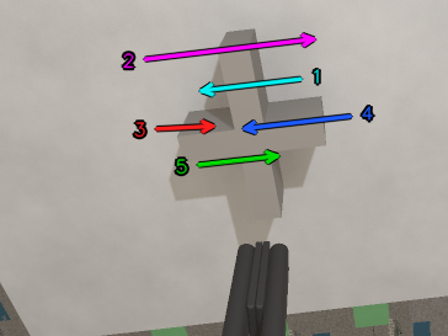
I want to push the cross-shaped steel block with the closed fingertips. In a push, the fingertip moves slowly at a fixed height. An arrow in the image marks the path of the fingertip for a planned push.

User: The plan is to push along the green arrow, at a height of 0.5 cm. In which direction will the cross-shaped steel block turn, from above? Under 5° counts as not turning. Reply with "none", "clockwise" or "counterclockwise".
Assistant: counterclockwise
